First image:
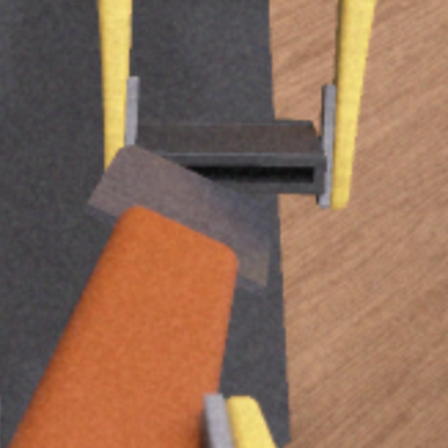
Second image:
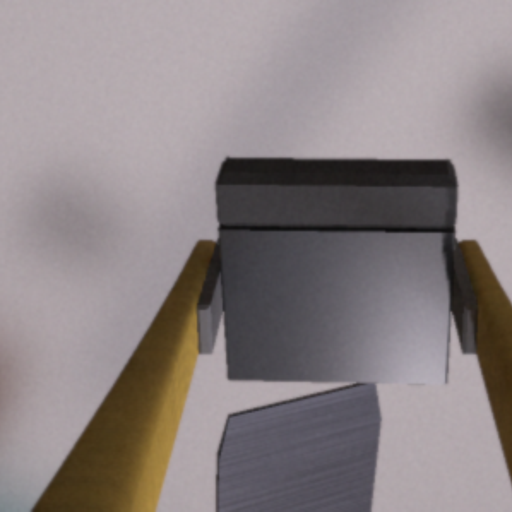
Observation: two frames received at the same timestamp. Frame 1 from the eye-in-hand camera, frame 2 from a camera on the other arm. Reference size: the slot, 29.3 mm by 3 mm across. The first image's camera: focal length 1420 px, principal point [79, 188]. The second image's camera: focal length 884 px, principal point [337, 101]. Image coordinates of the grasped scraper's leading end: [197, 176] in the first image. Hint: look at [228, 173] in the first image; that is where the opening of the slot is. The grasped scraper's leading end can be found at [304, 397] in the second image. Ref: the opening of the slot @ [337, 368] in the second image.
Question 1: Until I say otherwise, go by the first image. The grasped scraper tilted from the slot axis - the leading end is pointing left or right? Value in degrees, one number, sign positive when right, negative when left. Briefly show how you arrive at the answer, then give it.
Leading end at [197, 176]
50 mm back along its center line: [169, 264]
If it were straight, that would be at [195, 256]
The difference has a component of 25.6 px left
At about 7.42 px/mm, that's 25.6 / 7.42 = 3.5 mm
Its rear end leans asin(3.5 / 50) = 4° that way, so its leading end points right
Answer: 4

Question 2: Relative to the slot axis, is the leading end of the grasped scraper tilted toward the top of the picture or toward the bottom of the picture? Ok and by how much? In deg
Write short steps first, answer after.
Leading end at [197, 176]
50 mm back along its center line: [169, 264]
If it were straight, that would be at [195, 256]
The difference has a component of 9.6 px toward the bottom of the picture
At about 7.08 px/mm, that's 9.6 / 7.08 = 1.4 mm
Its rear end leans asin(1.4 / 50) = 2° that way, so its leading end points toward the top of the picture
Answer: 2° up

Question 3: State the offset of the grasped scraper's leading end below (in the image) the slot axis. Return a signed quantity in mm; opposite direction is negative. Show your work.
Leading end at [197, 176], slot at [228, 173]
Gap along the axis ≈ 5.2 mm
Pushed straight in, it lands at [197, 169]
Its miss has a component of 3.4 px toward the top of the picture
Scale that way ≈ 5.63 px/mm
Offset = 3.4 / 5.63 = 0.6 mm
Answer: -0.6

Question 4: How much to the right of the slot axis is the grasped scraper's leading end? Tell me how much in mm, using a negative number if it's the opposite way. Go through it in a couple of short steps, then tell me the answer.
Leading end at [197, 176], slot at [228, 173]
Gap along the axis ≈ 5.2 mm
Pushed straight in, it lands at [197, 169]
Its miss has a component of 30.7 px left
Scale that way ≈ 5.82 px/mm
Offset = 30.7 / 5.82 = 5.3 mm
Answer: -5.3

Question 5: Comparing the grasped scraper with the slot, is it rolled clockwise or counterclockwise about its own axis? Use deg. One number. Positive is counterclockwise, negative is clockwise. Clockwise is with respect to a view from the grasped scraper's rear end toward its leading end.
-24

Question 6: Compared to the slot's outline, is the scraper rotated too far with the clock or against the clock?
with
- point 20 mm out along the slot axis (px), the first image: [230, 200]
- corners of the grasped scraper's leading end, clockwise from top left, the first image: [134, 144], [262, 204], [260, 208], [132, 148]
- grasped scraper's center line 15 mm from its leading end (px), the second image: [299, 468]
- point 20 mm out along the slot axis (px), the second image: [338, 467]
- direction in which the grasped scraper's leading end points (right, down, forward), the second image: [0.06, -0.91, -0.41]
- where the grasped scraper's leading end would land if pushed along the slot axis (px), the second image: [303, 370]
